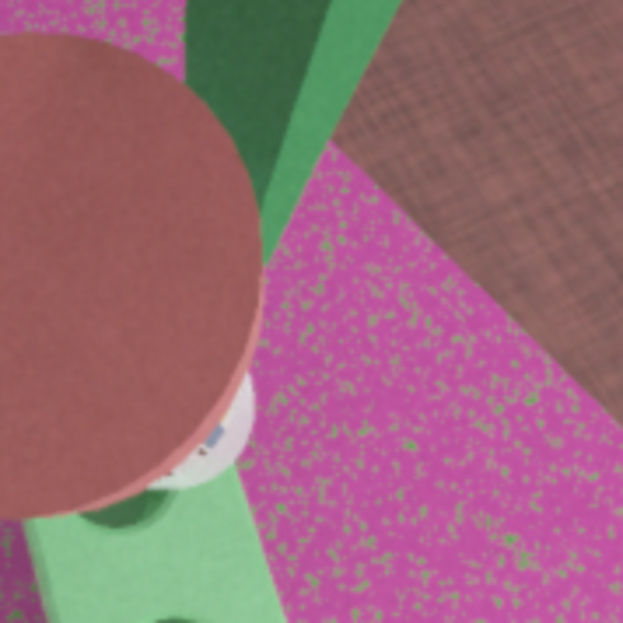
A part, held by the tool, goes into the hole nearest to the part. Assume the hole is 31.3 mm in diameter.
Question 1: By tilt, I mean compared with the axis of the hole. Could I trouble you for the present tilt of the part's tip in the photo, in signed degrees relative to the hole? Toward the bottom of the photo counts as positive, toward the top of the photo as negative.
-5°

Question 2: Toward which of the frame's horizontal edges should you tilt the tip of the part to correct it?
Toward the bottom edge

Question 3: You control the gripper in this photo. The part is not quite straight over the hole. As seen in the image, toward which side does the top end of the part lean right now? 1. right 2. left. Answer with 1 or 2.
2

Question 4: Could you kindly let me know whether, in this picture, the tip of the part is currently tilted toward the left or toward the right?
The tip is tilted toward the right.

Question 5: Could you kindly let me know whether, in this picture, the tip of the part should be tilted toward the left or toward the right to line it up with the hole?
The tip should be tilted toward the left.
